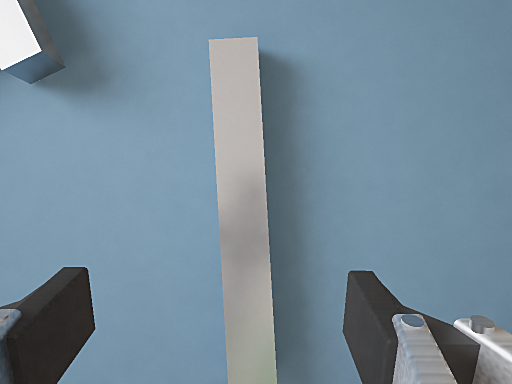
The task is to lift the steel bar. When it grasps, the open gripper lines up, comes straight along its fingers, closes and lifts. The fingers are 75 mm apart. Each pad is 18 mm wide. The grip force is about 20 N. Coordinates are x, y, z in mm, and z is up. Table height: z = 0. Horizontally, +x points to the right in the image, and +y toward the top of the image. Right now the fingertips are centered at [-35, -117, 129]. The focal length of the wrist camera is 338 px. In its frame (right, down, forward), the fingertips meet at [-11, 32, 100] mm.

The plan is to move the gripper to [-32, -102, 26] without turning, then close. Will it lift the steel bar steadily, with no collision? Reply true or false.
false

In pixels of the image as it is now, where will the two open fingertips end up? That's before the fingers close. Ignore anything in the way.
[179, 219] and [303, 221]
